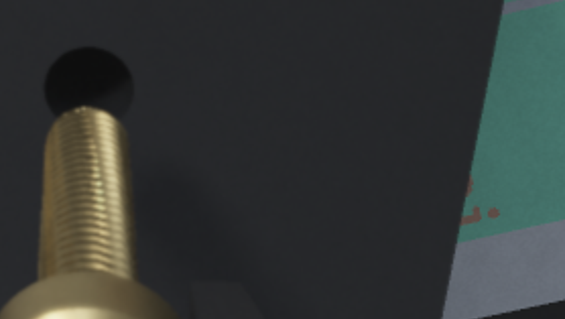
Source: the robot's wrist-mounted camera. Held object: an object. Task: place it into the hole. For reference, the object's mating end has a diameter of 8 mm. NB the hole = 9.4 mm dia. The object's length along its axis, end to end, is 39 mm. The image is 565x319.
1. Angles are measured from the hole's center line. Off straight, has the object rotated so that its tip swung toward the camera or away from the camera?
Toward the camera

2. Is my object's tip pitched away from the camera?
No.

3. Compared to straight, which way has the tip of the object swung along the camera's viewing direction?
Toward the camera
